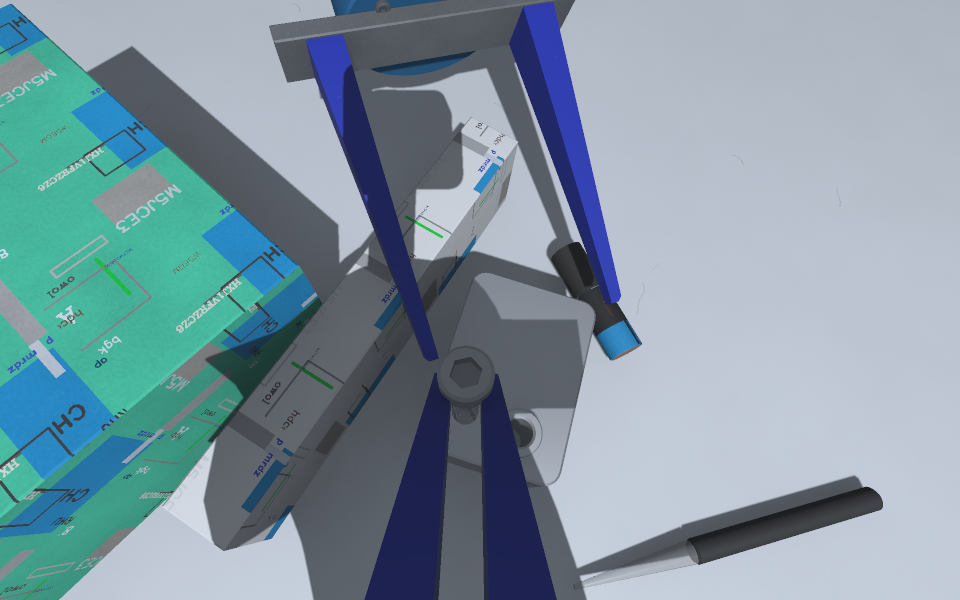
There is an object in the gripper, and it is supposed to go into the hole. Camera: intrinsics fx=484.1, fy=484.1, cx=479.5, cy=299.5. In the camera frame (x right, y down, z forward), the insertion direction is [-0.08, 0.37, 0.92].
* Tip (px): [465, 411]
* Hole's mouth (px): [519, 432]
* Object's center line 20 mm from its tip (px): [465, 397]
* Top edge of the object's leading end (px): [465, 398]
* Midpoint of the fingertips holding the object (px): [466, 379]
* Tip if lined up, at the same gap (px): [524, 428]
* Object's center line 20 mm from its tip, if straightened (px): [468, 399]
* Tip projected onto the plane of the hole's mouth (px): [463, 416]
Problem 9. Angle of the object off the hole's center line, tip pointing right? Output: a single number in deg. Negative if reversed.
3
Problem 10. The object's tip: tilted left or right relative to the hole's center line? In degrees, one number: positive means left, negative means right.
-3
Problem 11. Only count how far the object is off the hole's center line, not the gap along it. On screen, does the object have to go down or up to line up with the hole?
Down
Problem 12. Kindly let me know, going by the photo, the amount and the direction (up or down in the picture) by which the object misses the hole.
Up, 4.8 mm
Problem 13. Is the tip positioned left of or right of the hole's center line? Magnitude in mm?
Left, 17.5 mm
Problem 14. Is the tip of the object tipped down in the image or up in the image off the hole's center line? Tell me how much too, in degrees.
Down, 1 degree
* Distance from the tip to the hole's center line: 18.2 mm
